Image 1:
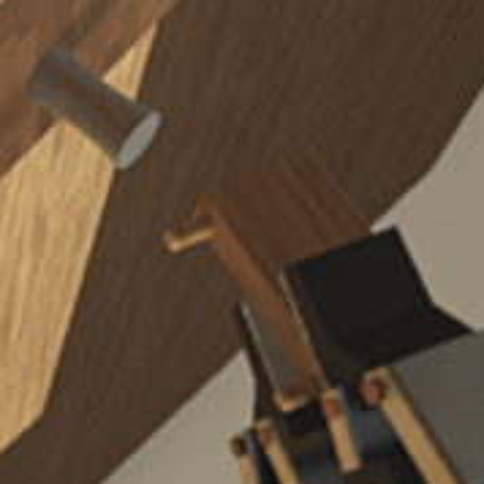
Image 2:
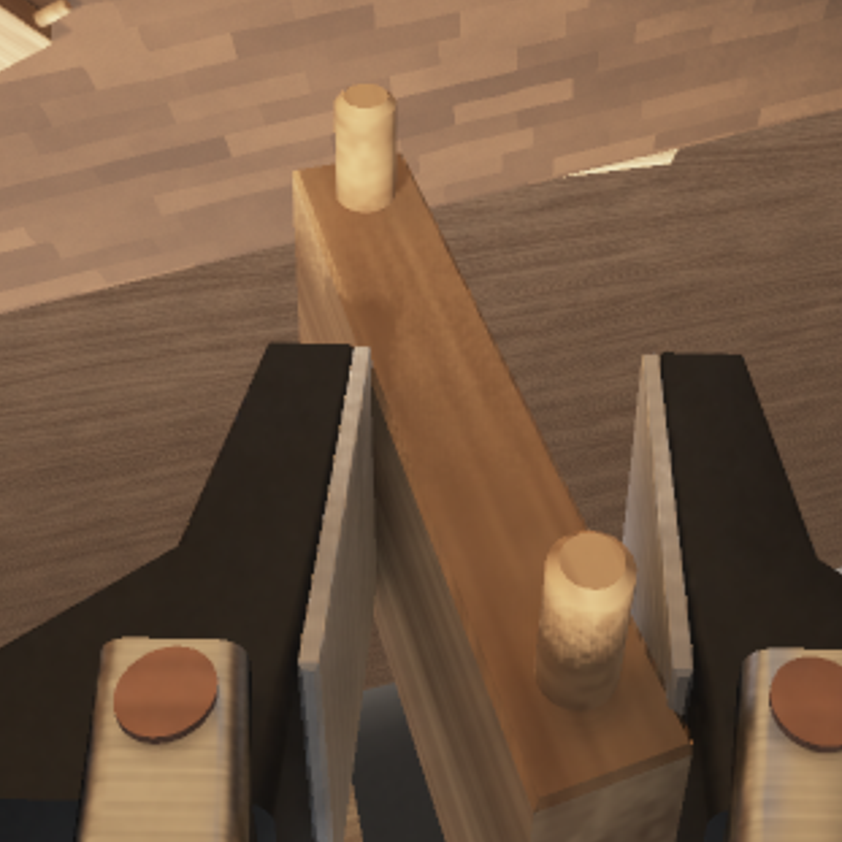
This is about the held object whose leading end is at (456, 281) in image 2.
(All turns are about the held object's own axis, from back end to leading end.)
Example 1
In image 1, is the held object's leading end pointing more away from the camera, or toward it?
toward
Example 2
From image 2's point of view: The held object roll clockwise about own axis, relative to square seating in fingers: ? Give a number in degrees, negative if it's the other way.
-21
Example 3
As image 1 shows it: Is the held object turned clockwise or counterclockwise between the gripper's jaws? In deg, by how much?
counterclockwise, 21°
